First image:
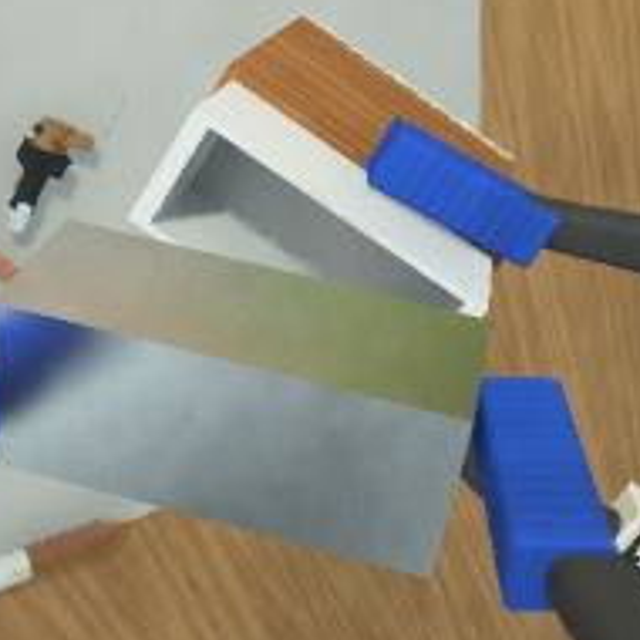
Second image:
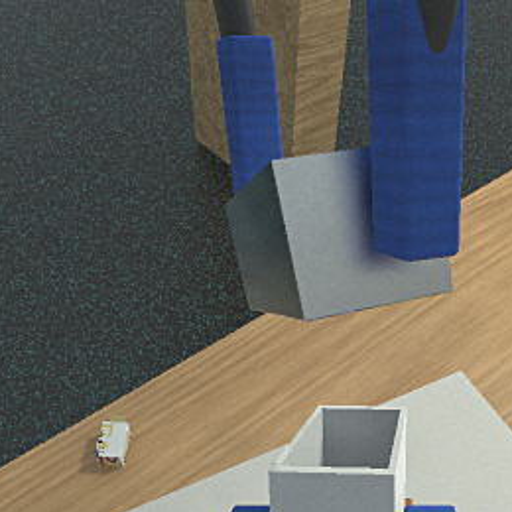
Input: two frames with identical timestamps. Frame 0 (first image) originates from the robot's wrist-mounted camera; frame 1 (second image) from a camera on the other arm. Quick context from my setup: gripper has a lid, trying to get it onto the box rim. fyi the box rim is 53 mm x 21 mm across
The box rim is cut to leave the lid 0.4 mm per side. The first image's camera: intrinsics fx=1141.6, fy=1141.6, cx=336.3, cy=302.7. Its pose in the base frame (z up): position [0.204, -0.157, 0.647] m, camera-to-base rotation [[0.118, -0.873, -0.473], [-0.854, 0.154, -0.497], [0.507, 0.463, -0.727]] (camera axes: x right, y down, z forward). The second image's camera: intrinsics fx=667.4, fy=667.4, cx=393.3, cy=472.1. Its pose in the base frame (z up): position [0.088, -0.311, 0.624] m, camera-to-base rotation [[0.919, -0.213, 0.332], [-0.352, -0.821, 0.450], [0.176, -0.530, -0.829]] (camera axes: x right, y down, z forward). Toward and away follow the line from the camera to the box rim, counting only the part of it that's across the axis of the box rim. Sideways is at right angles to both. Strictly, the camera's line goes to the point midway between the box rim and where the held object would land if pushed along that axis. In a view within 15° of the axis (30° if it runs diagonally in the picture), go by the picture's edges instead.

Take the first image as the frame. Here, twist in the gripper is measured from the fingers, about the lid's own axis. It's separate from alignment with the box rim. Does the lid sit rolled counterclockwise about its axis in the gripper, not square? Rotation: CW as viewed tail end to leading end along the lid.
No
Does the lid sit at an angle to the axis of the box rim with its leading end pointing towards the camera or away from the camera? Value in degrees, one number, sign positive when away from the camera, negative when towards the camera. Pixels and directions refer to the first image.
-10.1
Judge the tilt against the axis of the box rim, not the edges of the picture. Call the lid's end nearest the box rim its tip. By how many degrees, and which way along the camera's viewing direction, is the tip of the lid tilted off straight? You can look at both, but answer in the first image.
10.1° toward the camera
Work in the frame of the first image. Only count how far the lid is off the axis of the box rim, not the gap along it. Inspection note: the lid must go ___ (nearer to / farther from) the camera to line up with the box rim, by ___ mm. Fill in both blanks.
Nearer to, 2.9 mm
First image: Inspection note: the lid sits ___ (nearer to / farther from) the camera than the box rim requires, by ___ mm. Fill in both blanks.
Farther from, 2.9 mm
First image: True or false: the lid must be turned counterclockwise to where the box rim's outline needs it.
False
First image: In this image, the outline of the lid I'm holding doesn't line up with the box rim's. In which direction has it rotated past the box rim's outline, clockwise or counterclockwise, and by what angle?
Counterclockwise, 23.2°.
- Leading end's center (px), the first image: (266, 344)
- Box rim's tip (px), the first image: (305, 262)
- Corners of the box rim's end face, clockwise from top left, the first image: (195, 107), (488, 308), (409, 408), (127, 218)
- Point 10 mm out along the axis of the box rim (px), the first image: (293, 285)
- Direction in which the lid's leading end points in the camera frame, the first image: [0.21, -0.50, 0.84]
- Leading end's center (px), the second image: (333, 302)
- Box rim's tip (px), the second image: (349, 433)
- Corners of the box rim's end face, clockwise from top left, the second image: (319, 405), (406, 406), (395, 474), (268, 471)
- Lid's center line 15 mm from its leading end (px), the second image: (317, 218)
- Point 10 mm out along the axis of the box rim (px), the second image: (349, 384)
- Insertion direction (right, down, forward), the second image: [-0.01, 0.95, 0.30]
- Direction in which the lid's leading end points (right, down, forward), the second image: [0.16, 0.93, 0.33]
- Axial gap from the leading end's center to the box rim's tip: 25.8 mm
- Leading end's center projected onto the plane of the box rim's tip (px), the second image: (335, 434)
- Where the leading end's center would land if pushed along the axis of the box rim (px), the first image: (301, 279)
